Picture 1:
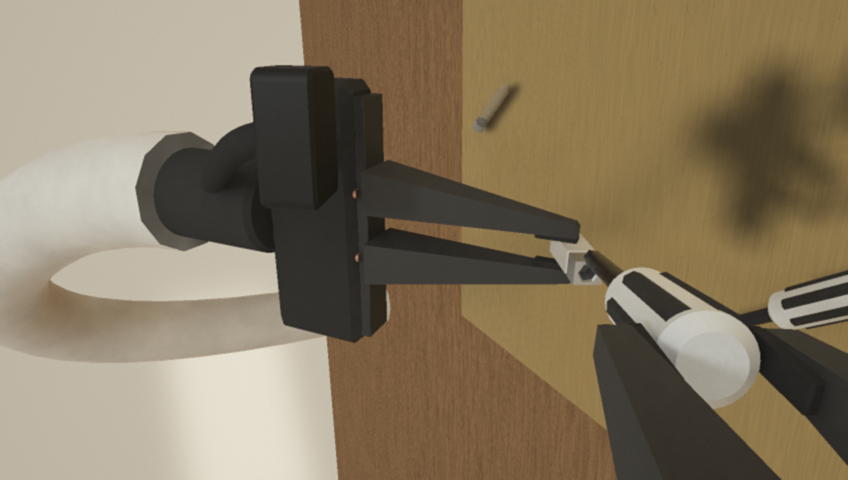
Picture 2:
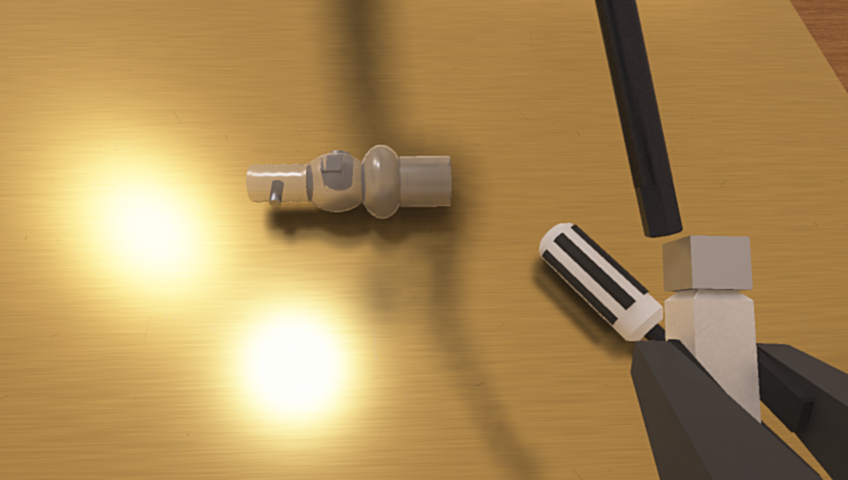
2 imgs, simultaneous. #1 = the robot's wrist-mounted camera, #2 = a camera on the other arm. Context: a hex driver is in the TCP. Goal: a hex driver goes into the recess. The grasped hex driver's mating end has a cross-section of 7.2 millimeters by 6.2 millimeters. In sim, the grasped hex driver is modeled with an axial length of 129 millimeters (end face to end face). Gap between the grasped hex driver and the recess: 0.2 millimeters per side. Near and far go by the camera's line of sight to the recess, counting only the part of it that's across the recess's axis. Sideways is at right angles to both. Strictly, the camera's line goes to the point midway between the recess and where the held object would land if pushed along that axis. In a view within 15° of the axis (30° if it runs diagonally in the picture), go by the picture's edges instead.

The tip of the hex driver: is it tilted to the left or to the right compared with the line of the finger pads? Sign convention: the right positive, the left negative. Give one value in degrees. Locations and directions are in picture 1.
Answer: 8
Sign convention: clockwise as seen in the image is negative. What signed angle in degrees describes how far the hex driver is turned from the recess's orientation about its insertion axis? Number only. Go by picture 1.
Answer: -7
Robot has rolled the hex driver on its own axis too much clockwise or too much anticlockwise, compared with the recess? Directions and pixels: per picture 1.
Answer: clockwise
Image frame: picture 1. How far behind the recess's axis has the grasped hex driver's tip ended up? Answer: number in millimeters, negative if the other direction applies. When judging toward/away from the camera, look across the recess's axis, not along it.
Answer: -5.5
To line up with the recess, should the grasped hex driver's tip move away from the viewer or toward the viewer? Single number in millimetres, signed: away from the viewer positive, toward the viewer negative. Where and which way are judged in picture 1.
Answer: 5.5
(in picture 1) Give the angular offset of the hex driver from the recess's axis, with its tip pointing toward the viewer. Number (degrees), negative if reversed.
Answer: -18
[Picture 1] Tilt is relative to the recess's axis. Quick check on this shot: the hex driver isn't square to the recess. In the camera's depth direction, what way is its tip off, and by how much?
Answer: Away from the camera, 18°
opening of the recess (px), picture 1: (588, 273)
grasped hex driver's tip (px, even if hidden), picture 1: (592, 257)
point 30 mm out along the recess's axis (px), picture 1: (615, 307)
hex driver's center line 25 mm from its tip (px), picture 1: (603, 267)
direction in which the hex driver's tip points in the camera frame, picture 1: [0.13, -0.11, 0.99]
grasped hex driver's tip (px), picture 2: (663, 234)
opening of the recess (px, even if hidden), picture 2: (703, 240)
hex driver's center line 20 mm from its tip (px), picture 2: (642, 133)
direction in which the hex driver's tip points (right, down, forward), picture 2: [0.22, 0.97, 0.04]
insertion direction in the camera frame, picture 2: [-0.02, 0.99, -0.15]
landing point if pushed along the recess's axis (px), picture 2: (664, 239)
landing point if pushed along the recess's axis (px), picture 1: (591, 256)
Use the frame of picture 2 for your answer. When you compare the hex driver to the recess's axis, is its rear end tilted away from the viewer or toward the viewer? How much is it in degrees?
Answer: 16° toward
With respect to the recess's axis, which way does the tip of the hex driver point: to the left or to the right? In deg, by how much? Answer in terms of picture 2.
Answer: 8° right
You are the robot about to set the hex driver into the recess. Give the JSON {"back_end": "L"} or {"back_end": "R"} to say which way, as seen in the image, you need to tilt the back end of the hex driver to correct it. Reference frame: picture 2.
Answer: {"back_end": "R"}
